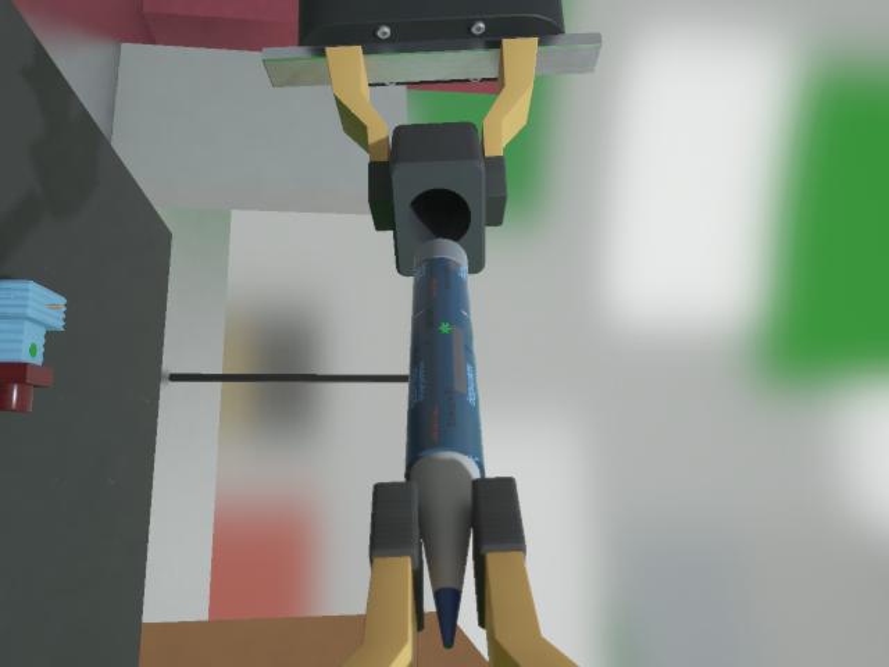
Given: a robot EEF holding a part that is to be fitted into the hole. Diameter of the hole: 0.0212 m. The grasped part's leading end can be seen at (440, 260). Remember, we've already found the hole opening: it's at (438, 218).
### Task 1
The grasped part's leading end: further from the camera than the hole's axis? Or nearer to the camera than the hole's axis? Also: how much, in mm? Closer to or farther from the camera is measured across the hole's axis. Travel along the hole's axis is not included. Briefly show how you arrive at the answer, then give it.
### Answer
Leading end at (440, 260), hole at (438, 218)
Gap along the axis ≈ 21.0 mm
Pushed straight in, it lands at (439, 228)
Its miss has a component of 10.5 px further from the camera
Scale that way ≈ 2.76 px/mm
Offset = 10.5 / 2.76 = 3.8 mm
Answer: further, 3.8 mm

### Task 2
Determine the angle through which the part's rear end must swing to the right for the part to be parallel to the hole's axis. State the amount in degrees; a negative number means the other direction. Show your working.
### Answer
Leading end at (440, 260)
50 mm back along its center line: (442, 362)
If it were straight, that would be at (445, 362)
The difference has a component of 2.4 px to the left
At about 4.1 px/mm, that's 2.4 / 4.1 = 0.6 mm
Its rear end leans asin(0.6 / 50) = 1° that way, so its leading end points to the right
Answer: 1

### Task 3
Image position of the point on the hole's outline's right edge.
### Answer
(471, 216)

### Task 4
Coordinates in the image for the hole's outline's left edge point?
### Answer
(406, 219)

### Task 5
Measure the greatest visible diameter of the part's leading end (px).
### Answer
47 px

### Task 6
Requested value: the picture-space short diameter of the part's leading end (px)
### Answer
40 px

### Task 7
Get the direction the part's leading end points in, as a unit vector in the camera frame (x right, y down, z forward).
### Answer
[0.00, -0.57, 0.82]

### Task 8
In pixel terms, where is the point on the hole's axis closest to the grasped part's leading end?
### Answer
(440, 249)
